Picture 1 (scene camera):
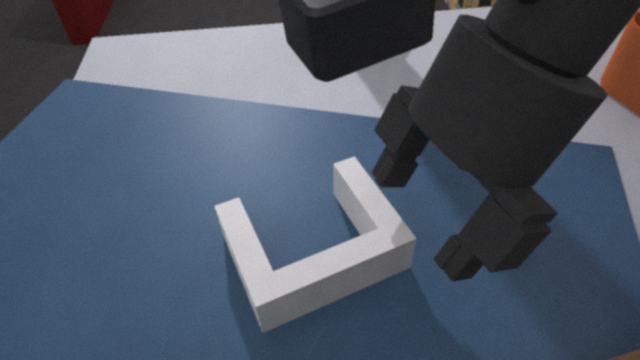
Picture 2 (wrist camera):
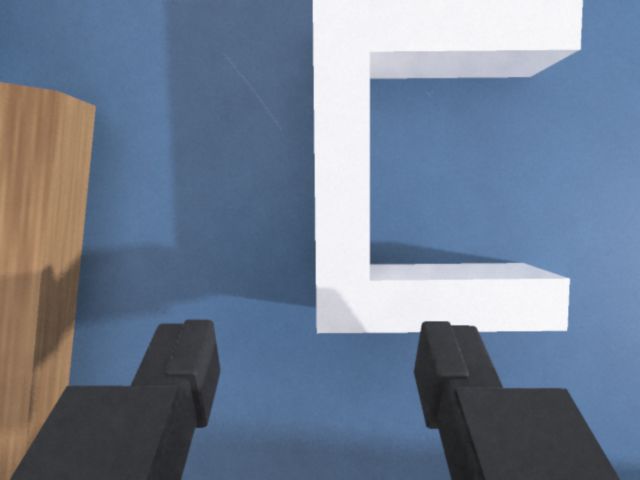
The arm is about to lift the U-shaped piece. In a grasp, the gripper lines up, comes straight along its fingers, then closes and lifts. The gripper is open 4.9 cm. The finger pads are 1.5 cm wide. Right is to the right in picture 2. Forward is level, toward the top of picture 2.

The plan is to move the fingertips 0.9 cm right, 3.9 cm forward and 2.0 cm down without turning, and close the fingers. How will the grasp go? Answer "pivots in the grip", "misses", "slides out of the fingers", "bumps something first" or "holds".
holds

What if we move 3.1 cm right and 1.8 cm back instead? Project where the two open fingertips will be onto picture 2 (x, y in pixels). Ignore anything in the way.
[344, 417] and [540, 418]

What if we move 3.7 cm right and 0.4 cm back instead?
[369, 361] and [568, 362]

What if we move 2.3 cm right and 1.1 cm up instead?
[310, 363] and [531, 364]

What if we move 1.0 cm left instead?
[178, 347] and [378, 348]

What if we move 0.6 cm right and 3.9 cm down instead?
[262, 306] and [410, 307]

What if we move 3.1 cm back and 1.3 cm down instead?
[230, 436] and [404, 437]
